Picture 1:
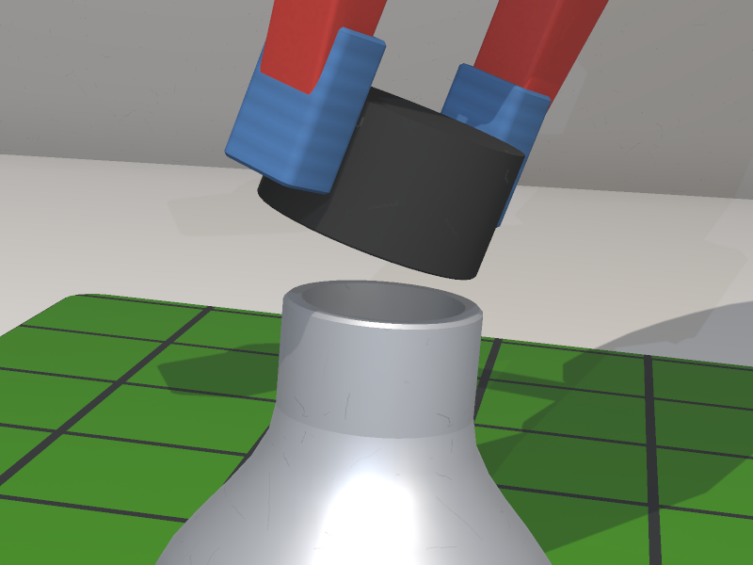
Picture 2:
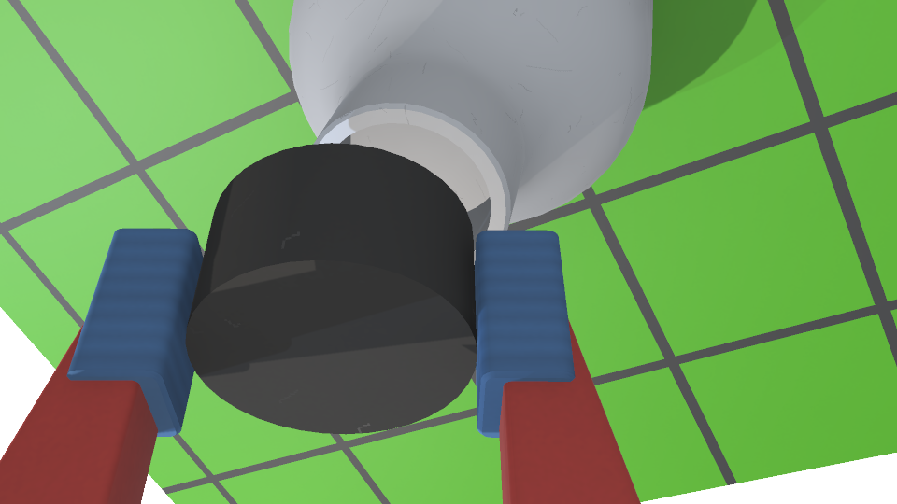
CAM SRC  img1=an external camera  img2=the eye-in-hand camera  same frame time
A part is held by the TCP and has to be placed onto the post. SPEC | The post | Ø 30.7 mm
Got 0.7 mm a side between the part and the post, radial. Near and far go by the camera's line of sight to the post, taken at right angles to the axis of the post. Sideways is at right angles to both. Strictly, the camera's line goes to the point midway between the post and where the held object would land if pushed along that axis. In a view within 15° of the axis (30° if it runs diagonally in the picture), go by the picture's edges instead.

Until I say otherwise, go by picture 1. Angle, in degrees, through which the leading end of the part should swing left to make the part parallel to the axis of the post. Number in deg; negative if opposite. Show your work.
Leading end at (366, 233)
10 mm back along its center line: (391, 171)
If it were straight, that would be at (371, 167)
The difference has a component of 19.6 px right
At about 6.77 px/mm, that's 19.6 / 6.77 = 2.9 mm
Its back end leans asin(2.9 / 10) = 17° that way, so its leading end points left
=> -17

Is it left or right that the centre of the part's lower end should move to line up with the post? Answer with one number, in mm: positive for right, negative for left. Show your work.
Leading end at (366, 233), post at (383, 301)
Gap along the axis ≈ 11.1 mm
Pushed straight on, it lands at (360, 306)
Its miss has a component of 22.2 px left
Scale that way ≈ 6.6 px/mm
Offset = 22.2 / 6.6 = 3.4 mm
=> +3.4

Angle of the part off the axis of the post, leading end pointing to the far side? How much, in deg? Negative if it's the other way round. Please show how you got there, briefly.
If it were straight, the part would be seen about 80° from end-on
It's seen about 81° from end-on
Its back end leans 81 - 80 = 1° to the far side, so its leading end points to the near side
=> -1

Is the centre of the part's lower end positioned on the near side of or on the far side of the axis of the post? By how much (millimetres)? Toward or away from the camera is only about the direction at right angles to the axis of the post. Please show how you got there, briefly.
Picture 1: leading end at (366, 233), post at (383, 301)
Picture 2: leading end at (344, 240), post at (404, 202)
Let g be the gap along the axis, d the offset away from picture 1's camera, and s the offset to the right in picture 1
s ≈ -3.4 mm
In picture 1 it looks 9.8 mm out along the axis: 0.98 g + 0.22 d = 9.8
In picture 2 it looks 8.0 mm out along the axis: 0.56 g - 0.7 d + 0.44 s = 8.0
Solving: g = 11.1 mm, d = -4.7 mm
=> near side, 4.7 mm
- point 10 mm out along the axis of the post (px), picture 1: (388, 236)
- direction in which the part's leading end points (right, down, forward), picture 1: [-0.36, 0.91, 0.18]
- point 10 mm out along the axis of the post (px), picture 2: (387, 240)
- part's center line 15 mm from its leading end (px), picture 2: (335, 327)
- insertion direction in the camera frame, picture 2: [0.19, -0.56, 0.81]
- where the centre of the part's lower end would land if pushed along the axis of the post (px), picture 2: (365, 198)

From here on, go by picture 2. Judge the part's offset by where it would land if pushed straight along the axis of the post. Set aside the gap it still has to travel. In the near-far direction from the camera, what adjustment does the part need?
Move it nearer the camera.
